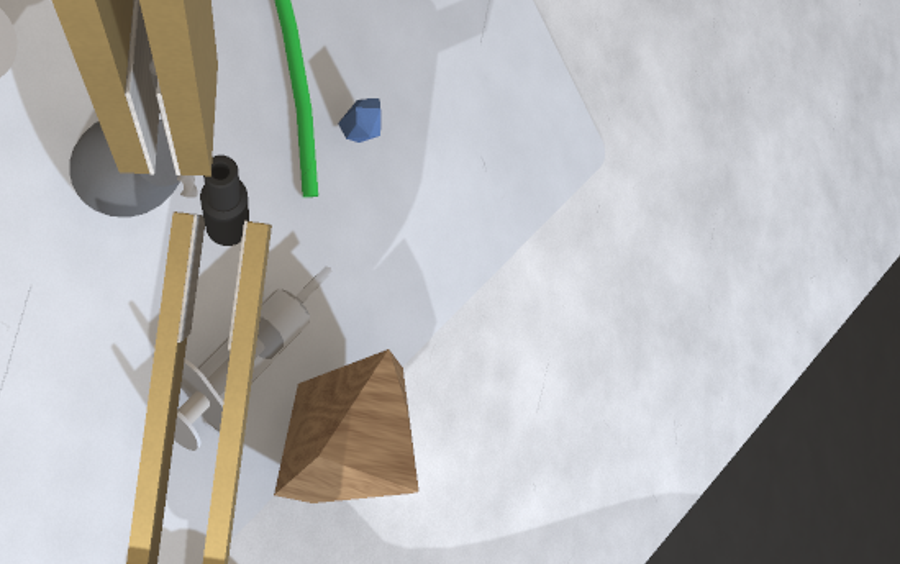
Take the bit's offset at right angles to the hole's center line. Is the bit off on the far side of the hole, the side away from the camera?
No
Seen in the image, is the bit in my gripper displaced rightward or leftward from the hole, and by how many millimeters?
Leftward, 6.5 mm
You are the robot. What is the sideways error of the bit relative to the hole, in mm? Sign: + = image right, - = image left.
-6.5 mm
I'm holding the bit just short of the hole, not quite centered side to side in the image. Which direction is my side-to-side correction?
Rightward.
